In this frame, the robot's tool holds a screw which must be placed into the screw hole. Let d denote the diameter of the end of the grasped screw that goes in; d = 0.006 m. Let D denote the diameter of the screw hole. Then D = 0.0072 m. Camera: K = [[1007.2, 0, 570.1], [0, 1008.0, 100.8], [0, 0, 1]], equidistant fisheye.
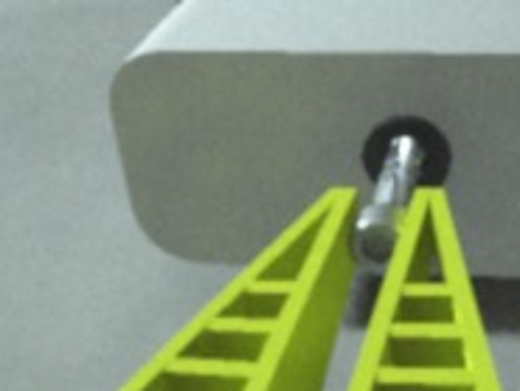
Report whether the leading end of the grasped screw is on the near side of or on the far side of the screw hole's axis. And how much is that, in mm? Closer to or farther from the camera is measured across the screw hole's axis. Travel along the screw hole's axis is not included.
Near side, 3 mm
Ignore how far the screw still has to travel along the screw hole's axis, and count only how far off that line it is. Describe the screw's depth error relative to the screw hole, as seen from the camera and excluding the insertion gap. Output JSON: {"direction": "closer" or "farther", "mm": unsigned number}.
{"direction": "closer", "mm": 3}
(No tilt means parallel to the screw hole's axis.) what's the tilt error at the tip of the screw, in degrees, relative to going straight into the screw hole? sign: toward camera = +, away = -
-7.4°
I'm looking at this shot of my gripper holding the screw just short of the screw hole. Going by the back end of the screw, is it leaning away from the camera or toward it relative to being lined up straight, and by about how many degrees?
Toward the camera, 7.4°
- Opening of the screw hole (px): [405, 160]
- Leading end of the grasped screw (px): [406, 152]
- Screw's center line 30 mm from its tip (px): [384, 229]
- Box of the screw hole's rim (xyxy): [386, 143, 425, 177]
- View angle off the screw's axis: 23.6 degrees
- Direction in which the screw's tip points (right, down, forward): [-0.04, -0.34, 0.94]
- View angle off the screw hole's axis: 31.4 degrees
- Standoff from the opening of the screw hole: 2 mm
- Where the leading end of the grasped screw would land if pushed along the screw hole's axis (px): [409, 145]
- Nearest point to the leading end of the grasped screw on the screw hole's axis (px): [403, 167]
